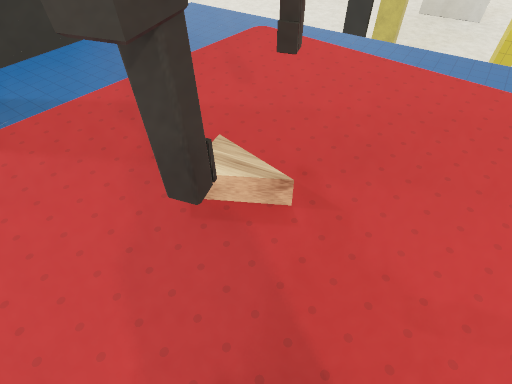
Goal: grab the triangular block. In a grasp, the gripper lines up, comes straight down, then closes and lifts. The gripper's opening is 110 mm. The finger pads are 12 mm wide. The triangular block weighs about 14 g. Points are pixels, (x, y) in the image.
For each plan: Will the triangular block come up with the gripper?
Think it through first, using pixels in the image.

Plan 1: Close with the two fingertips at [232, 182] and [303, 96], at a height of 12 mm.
Way in: a finger hits the triangular block at [218, 175].
Answer: No.
